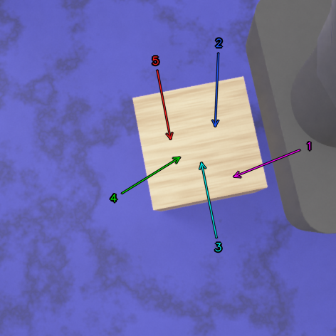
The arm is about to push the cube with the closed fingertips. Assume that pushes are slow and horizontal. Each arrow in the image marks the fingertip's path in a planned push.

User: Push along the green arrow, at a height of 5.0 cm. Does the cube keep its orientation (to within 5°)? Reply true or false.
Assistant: true
